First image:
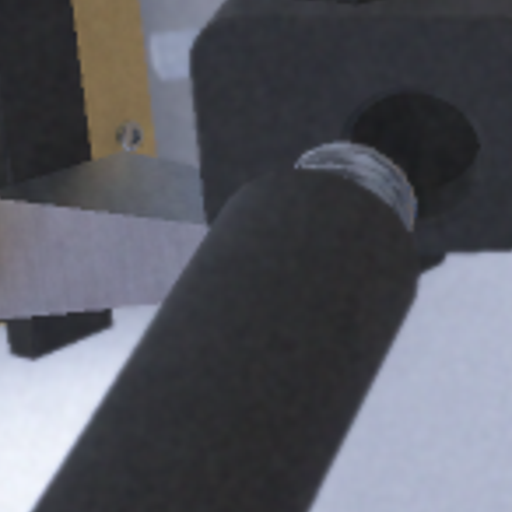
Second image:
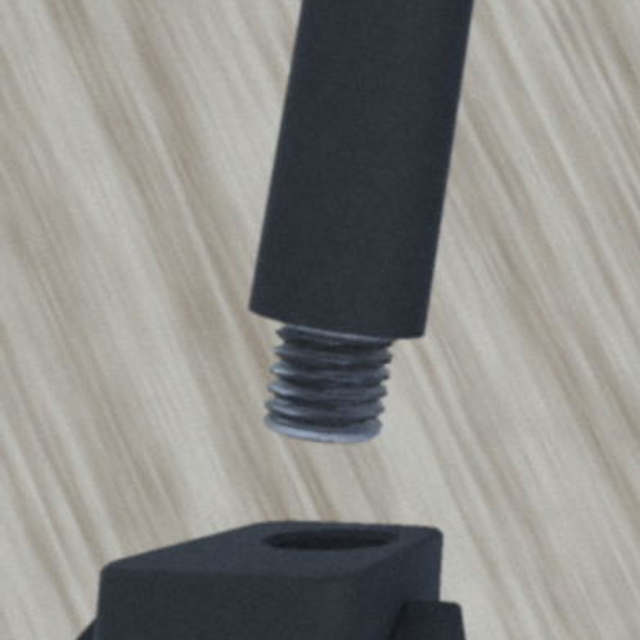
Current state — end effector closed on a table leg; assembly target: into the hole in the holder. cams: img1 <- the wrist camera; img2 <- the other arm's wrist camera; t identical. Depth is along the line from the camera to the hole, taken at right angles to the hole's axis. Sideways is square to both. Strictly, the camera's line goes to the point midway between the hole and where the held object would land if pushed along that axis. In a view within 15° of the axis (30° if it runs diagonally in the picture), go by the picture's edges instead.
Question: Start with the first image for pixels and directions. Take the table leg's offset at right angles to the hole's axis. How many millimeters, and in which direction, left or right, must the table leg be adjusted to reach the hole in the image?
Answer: 6.2 mm, right
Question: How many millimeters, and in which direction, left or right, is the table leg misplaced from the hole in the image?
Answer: 6.2 mm, left
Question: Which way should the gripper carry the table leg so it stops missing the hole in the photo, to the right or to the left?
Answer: It should carry it to the right.
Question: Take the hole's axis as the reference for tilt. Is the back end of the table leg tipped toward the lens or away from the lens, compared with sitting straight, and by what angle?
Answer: Away from the lens, 12°
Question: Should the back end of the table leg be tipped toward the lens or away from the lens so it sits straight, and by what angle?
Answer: Toward the lens, 12°
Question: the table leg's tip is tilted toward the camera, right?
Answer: yes
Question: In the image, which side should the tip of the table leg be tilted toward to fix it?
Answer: Left
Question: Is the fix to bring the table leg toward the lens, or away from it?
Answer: Toward the lens, 2.0 mm.
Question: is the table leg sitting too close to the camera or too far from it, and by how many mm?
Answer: too far from the camera, 2.0 mm
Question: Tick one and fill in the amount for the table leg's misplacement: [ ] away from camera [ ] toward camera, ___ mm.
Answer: Away from camera, 2.0 mm
